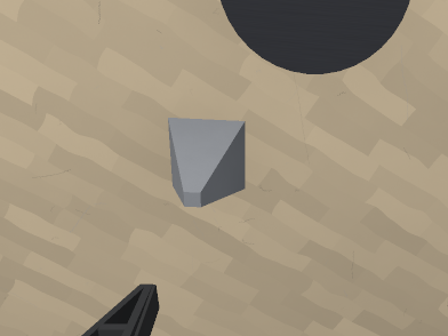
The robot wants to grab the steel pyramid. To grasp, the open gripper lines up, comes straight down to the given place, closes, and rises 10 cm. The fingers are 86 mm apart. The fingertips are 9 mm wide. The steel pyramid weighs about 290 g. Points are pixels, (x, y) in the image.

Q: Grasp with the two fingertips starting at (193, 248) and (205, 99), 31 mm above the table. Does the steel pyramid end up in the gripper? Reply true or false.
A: true
